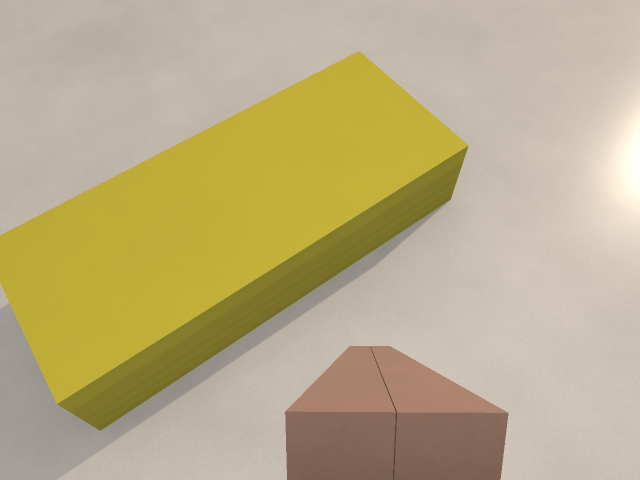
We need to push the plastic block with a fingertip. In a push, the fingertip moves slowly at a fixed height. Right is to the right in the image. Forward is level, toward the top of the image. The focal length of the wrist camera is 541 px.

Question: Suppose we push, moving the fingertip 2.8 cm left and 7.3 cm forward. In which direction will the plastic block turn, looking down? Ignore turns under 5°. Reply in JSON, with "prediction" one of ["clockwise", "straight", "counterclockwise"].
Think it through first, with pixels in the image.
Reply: The push goes from (368, 371) to (270, 146).
In the image, it goes mostly up.
The center of mass is at (244, 219). Projected to the push's height, it's at (240, 201).
The push's line passes right of the center of mass.
Pushing up, right of the center of mass, turns it counterclockwise.
Answer: {"prediction": "counterclockwise"}
